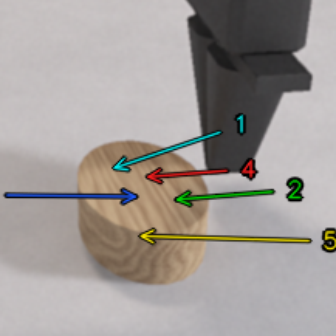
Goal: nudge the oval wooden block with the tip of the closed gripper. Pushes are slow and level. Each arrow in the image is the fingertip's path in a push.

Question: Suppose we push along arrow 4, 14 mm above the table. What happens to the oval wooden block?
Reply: It slides, and turns counterclockwise by about 25° (seen from above).
